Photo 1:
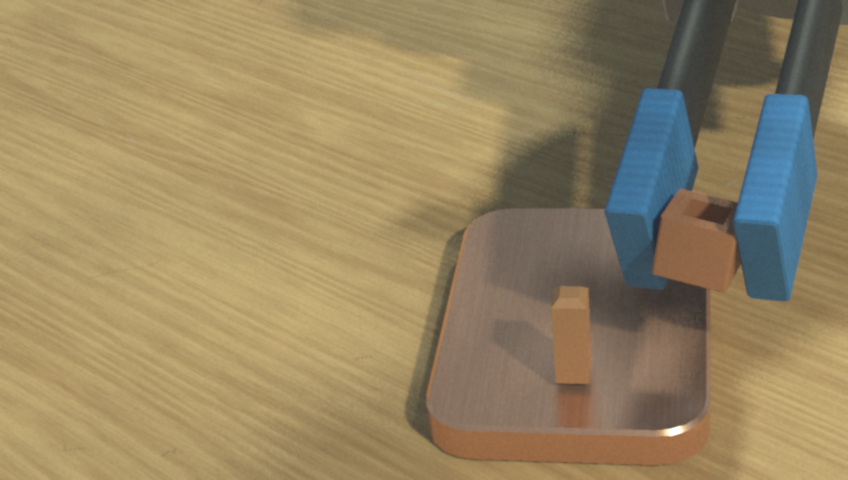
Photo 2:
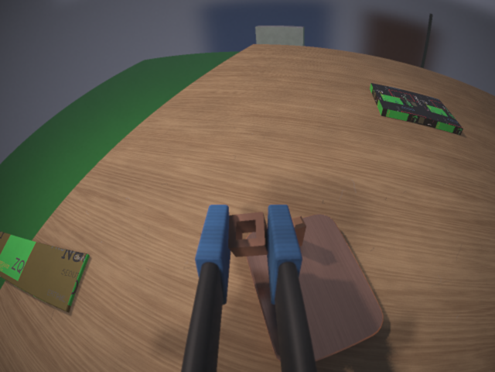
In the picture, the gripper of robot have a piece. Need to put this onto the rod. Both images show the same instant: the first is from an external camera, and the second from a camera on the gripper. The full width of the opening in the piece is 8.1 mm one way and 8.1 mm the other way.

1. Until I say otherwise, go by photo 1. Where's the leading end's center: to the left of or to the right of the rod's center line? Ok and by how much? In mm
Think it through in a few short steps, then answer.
Leading end at (697, 268), rod at (569, 292)
Gap along the axis ≈ 2.1 mm
Pushed straight on, it lands at (696, 277)
Its miss has a component of 127.7 px to the right
Scale that way ≈ 5.17 px/mm
Offset = 127.7 / 5.17 = 24.7 mm
=> 24.7 mm right
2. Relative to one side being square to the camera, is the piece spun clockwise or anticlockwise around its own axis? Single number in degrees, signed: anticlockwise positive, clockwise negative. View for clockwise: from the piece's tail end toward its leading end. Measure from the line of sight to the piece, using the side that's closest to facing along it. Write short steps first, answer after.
Across its leading end, its midline runs from (660, 258) to (734, 277)
Square to the camera, that would run from (659, 261) to (734, 275)
So it's rolled about 9° clockwise
=> -9
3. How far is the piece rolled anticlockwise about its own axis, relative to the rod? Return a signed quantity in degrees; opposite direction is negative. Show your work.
Across its leading end, its midline runs from (660, 258) to (734, 277)
Matched to the rod, that would run from (659, 262) to (735, 273)
So it's rolled about 14° clockwise
=> -14
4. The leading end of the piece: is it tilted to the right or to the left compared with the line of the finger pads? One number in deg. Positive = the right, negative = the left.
-11
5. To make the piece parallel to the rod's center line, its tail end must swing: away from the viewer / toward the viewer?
Toward
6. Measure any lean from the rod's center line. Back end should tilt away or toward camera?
toward
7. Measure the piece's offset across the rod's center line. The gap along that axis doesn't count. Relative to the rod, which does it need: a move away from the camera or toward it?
toward
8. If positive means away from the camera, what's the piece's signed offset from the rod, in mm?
+4.1 mm
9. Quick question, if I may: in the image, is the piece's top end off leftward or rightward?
It is off 9° rightward.
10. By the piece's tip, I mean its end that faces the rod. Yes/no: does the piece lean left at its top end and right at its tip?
no
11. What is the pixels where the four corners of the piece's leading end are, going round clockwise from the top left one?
(670, 243), (742, 262), (725, 294), (650, 274)
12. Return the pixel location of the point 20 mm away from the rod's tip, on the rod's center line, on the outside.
(565, 206)
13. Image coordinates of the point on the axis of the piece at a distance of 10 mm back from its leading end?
(705, 222)
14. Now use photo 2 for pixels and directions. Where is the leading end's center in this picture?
(251, 240)
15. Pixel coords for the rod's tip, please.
(297, 220)
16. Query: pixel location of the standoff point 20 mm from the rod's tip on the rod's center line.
(301, 192)
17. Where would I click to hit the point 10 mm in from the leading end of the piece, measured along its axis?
(247, 231)
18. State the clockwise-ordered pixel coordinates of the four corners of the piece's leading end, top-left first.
(235, 227), (266, 224), (268, 254), (235, 257)
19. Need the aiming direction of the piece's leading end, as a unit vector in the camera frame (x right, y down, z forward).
[0.19, 0.56, 0.81]
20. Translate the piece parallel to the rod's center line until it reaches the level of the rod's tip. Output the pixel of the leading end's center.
(251, 243)
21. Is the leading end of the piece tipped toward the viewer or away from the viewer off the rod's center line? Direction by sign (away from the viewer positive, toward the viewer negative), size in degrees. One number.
11
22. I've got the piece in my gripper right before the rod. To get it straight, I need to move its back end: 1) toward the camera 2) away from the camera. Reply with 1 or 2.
2
